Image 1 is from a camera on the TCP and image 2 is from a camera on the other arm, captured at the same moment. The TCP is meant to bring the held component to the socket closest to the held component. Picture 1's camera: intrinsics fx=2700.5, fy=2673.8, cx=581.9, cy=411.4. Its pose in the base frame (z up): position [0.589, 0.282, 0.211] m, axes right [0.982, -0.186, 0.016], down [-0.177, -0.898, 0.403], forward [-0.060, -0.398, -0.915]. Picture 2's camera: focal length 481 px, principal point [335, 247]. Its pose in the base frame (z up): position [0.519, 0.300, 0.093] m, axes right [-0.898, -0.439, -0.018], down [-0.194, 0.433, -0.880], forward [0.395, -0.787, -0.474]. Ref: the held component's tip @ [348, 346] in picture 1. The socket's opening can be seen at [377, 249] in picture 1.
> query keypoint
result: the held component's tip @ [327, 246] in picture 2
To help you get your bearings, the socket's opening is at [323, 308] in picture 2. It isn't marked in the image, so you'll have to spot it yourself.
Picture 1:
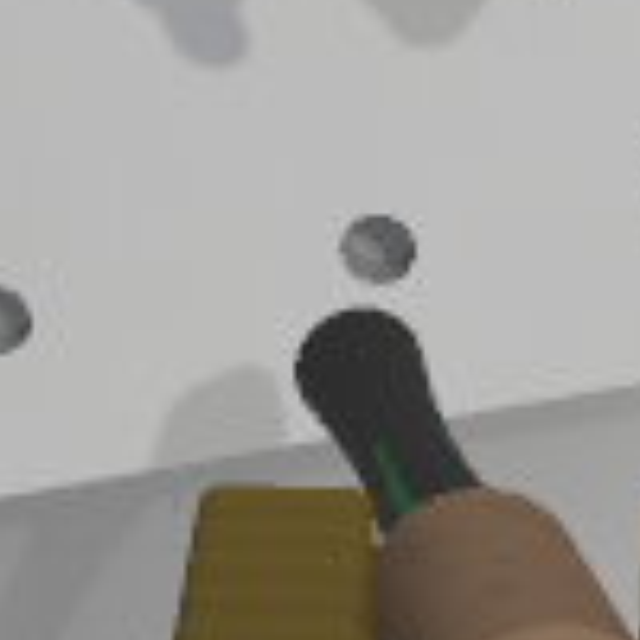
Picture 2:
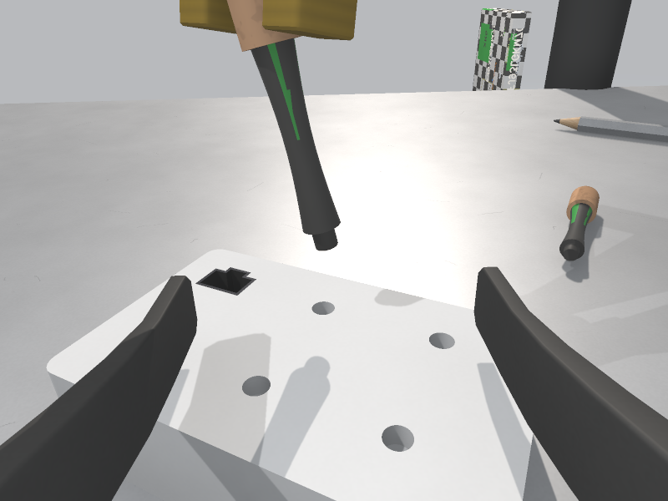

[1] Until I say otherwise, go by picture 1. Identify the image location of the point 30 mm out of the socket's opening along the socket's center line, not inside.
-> [352, 413]
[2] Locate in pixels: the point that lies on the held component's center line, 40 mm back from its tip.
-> [463, 570]
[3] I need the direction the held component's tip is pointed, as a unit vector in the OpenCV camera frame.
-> [-0.23, -0.33, 0.92]
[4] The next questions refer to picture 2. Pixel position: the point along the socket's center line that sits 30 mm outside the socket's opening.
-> [319, 191]
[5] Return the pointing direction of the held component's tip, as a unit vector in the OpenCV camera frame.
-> [0.23, 0.89, 0.39]
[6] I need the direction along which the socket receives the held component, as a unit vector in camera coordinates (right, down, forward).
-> [0.02, 0.88, 0.47]
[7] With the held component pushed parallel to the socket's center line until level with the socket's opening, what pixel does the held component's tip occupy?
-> [328, 308]
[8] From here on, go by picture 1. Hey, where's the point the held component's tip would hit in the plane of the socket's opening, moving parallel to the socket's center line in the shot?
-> [362, 259]
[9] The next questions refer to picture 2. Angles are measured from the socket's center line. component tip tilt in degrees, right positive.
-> 12.3
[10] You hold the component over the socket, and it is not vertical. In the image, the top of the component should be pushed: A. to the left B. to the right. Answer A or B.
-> B
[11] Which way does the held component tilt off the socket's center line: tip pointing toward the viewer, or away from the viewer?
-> toward
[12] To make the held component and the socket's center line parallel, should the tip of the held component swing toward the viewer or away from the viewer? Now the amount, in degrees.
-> away, 4.9°
